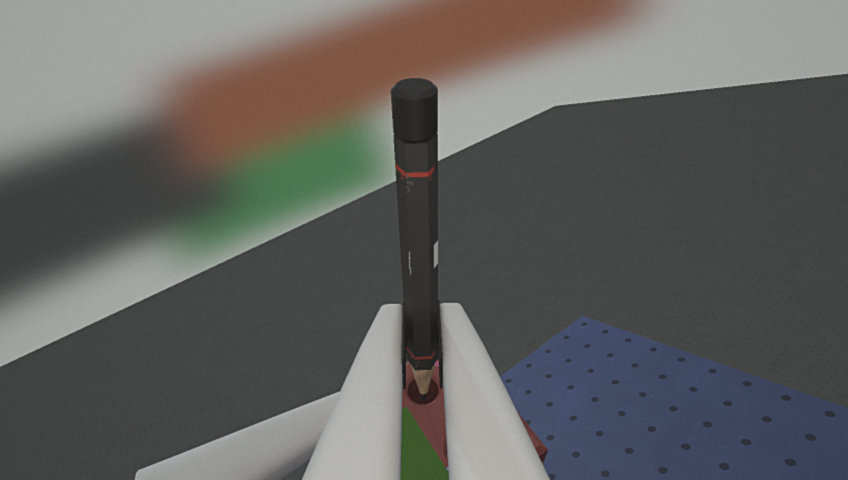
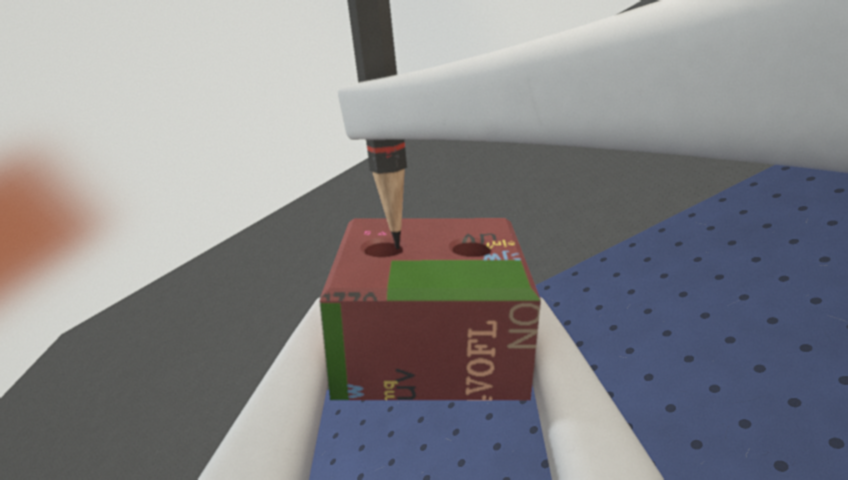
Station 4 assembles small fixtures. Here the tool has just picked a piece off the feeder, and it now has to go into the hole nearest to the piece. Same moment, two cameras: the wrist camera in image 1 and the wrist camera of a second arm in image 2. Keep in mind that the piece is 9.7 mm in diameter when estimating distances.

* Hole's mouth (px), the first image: (422, 388)
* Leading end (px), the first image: (423, 400)
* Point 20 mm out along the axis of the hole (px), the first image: (422, 356)
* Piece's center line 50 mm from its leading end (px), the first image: (420, 295)
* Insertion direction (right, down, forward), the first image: [0.01, 0.72, 0.70]
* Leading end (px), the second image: (398, 248)
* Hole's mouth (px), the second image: (383, 247)
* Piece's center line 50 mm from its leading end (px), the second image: (374, 53)
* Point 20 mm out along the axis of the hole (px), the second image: (380, 177)
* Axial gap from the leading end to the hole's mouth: 0 mm
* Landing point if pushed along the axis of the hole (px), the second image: (398, 250)
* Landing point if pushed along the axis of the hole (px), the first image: (423, 400)

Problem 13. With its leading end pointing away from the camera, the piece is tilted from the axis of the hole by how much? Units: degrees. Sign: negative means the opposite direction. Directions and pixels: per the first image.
-5

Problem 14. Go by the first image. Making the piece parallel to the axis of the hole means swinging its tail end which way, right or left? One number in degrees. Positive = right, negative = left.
0

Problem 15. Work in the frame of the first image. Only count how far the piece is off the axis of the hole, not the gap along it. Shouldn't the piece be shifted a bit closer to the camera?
No

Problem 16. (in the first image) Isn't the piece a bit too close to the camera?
Yes

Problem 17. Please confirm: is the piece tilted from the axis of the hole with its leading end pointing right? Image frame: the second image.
Yes
